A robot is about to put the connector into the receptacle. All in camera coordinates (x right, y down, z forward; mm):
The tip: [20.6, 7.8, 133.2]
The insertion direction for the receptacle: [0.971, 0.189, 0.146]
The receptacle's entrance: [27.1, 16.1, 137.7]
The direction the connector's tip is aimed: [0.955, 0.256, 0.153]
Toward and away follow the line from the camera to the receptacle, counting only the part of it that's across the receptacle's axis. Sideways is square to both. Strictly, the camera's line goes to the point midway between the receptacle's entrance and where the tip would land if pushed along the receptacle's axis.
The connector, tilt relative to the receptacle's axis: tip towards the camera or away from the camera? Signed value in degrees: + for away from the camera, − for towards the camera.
+0.7
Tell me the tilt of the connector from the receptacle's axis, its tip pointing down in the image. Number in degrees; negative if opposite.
+3.9
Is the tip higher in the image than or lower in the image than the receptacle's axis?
higher
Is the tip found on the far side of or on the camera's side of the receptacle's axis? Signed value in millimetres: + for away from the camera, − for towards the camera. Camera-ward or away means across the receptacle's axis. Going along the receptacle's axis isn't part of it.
-3.6
